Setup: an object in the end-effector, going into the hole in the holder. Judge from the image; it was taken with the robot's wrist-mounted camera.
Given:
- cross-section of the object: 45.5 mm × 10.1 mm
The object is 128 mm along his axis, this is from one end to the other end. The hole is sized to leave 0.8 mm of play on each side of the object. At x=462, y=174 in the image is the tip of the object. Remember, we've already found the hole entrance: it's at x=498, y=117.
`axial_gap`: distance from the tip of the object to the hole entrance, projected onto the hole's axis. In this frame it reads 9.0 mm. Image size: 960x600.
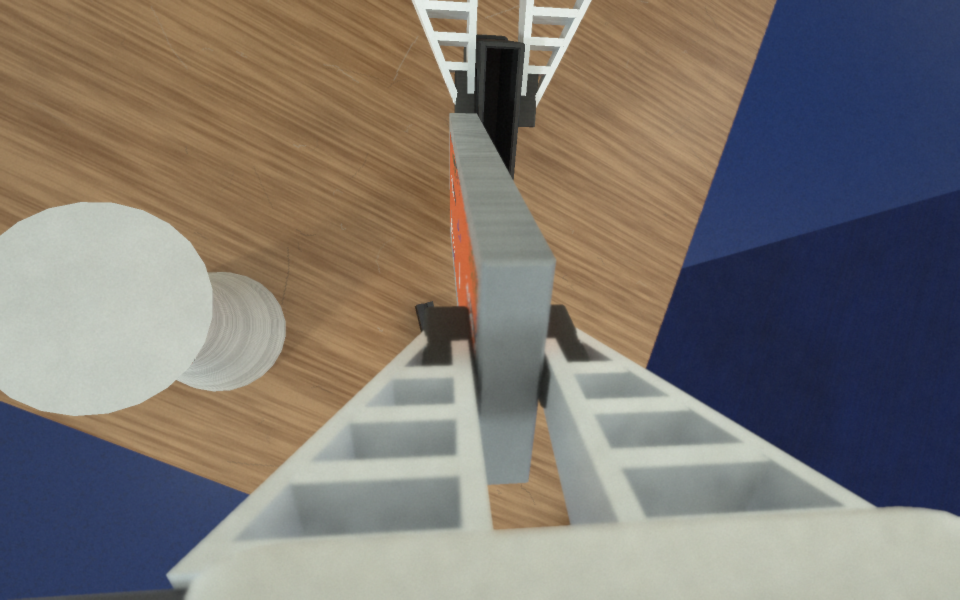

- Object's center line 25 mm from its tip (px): x=466, y=193
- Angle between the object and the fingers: 0°
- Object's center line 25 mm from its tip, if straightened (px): x=466, y=193
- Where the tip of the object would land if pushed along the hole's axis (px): x=461, y=168
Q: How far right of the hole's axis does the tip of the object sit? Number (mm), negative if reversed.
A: -15.1
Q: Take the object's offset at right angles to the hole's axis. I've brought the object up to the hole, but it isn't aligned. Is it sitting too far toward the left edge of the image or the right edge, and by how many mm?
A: The left edge, 15.1 mm
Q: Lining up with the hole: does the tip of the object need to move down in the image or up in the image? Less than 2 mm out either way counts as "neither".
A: Up
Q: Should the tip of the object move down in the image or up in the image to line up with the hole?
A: Up
